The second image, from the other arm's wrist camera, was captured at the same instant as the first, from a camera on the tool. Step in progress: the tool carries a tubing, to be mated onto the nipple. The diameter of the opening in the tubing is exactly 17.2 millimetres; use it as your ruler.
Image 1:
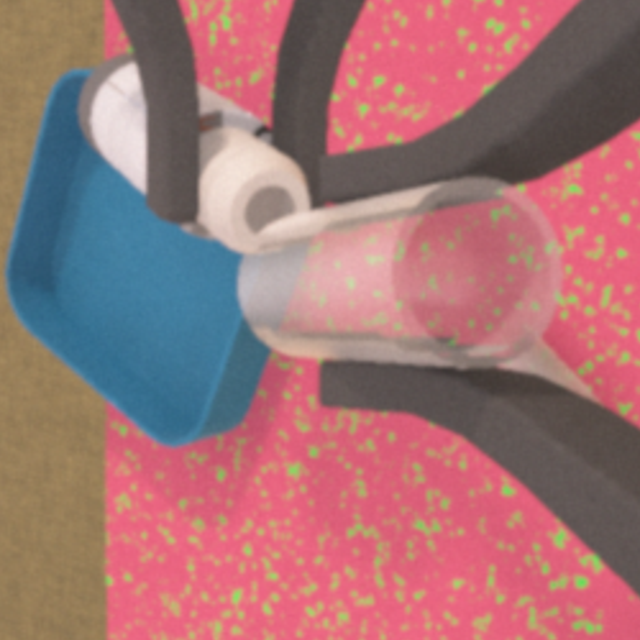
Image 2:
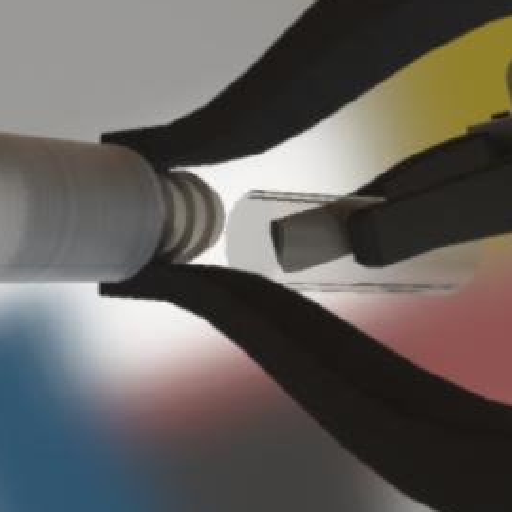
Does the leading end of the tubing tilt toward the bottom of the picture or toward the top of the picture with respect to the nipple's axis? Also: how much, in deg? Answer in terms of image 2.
1° up
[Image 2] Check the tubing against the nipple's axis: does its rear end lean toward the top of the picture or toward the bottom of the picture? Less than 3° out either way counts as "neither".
neither
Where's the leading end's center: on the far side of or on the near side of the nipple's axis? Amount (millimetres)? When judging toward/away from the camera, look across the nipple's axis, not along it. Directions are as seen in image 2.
3.8 mm to the far side
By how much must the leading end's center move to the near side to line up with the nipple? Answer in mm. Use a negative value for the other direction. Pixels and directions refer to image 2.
3.8
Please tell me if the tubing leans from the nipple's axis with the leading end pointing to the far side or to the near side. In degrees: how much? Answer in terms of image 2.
20° to the far side
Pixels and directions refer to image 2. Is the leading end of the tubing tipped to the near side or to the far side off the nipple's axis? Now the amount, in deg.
20° to the far side
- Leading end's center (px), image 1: (305, 285)
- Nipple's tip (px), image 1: (270, 211)
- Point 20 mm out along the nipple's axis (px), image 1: (321, 250)
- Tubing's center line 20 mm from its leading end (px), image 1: (363, 281)
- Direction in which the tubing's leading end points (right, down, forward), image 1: [-0.28, -0.01, 0.96]
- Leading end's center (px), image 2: (252, 239)
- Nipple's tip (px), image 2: (195, 217)
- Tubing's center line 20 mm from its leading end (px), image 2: (333, 243)
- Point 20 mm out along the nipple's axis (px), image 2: (259, 221)
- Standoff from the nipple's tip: 23.4 mm
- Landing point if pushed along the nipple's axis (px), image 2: (177, 237)
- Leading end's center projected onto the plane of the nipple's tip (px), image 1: (247, 237)
